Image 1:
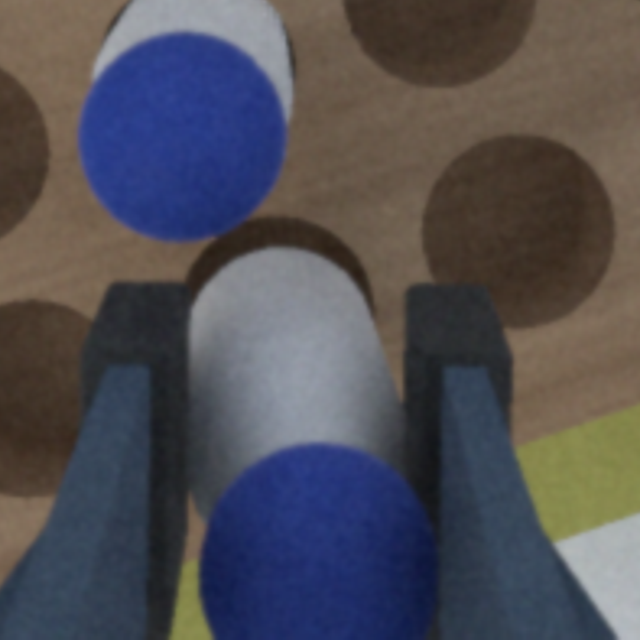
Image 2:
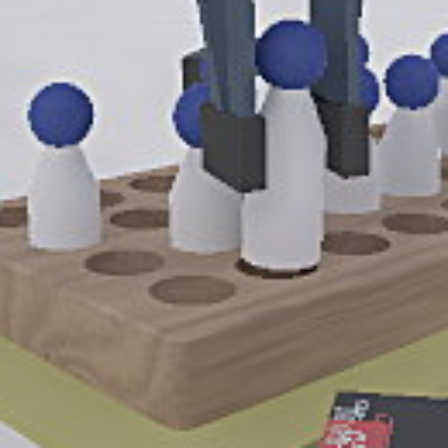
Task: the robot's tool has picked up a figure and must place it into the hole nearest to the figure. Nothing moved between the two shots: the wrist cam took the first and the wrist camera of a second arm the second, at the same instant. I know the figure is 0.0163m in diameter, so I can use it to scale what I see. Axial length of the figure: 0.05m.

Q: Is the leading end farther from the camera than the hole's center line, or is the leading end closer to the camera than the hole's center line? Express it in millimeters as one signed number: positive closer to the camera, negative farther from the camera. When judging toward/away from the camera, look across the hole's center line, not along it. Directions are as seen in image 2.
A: 1.4
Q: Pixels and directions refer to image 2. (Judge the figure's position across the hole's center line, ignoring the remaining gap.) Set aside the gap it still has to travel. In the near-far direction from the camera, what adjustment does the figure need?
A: Move it farther from the camera.
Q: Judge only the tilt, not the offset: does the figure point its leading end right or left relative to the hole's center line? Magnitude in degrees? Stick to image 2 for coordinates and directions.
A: Left, 2 degrees
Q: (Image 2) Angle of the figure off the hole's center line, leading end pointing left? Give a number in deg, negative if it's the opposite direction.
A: 2
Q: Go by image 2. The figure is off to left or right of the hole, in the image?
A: Right
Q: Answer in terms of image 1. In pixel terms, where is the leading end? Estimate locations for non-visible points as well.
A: (279, 339)
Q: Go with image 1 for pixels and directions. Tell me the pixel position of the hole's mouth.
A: (276, 314)
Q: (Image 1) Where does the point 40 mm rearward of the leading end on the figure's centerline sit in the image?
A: (315, 552)
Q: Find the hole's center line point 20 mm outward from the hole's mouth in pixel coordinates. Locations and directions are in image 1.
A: (280, 397)
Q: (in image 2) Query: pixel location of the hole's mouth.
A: (276, 265)
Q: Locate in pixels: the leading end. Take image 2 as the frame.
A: (280, 258)
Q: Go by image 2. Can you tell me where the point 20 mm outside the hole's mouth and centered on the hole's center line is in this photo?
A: (277, 172)
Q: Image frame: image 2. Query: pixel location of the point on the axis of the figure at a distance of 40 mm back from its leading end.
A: (290, 66)
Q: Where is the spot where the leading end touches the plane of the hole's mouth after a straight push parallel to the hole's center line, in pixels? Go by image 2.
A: (280, 267)
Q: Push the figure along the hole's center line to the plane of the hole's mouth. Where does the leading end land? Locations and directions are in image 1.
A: (279, 332)
